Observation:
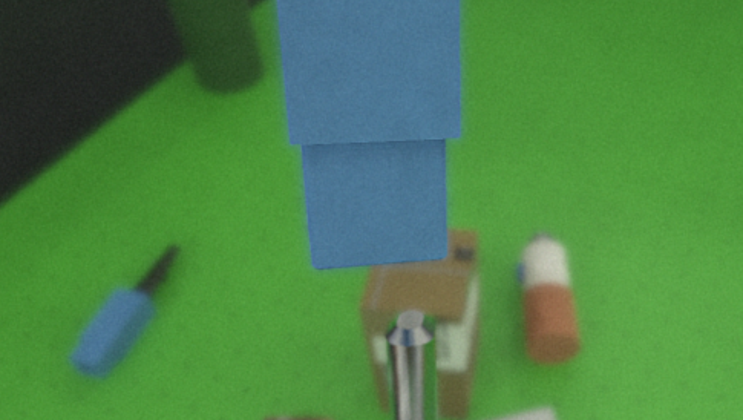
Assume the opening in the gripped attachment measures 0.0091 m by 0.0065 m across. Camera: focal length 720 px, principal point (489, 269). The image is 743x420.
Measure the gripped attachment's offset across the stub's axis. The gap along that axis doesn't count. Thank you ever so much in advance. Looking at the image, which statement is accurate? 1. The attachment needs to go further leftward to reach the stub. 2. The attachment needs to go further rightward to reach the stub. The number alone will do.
2
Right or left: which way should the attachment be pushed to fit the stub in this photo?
It should be pushed to the right.
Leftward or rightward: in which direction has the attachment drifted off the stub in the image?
Leftward
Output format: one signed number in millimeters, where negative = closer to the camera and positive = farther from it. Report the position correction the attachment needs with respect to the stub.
7.5
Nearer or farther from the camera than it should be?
nearer
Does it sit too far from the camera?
No.
